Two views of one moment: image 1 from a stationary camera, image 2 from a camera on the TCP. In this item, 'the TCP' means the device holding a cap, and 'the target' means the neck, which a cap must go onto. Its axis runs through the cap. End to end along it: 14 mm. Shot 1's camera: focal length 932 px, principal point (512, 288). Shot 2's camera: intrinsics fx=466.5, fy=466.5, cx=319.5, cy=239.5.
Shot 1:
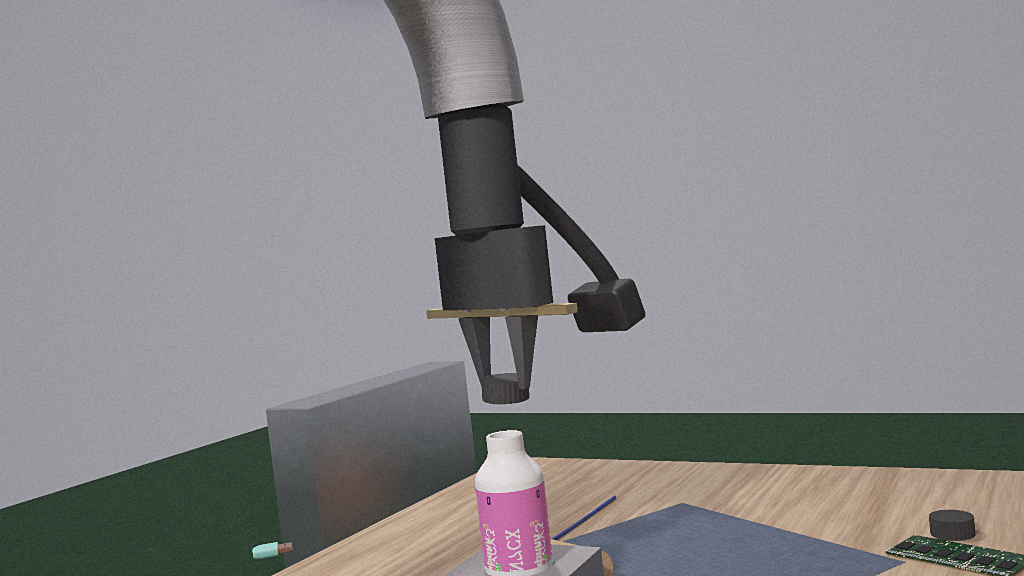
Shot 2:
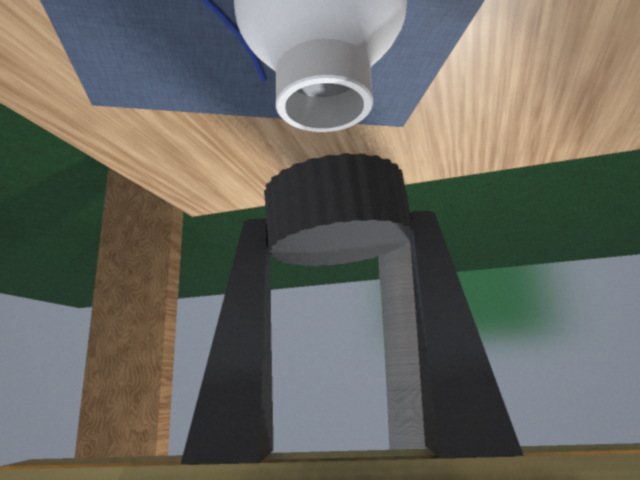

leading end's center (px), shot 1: (505, 398)
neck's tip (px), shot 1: (504, 434)
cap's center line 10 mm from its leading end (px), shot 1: (505, 383)
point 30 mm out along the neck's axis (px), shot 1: (499, 388)
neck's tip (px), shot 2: (324, 107)
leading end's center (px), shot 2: (333, 187)
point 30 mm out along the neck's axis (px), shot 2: (329, 224)
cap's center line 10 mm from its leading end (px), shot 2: (339, 229)
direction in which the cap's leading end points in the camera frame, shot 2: [-0.12, -0.95, 0.30]
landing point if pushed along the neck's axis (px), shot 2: (329, 98)
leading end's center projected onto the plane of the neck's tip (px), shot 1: (509, 433)

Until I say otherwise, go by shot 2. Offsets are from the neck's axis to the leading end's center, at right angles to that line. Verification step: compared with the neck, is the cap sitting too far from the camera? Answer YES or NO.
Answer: NO

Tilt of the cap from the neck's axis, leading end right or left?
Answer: left

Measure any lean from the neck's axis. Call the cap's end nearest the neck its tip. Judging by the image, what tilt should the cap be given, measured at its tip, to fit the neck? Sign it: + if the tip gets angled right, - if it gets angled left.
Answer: 5°
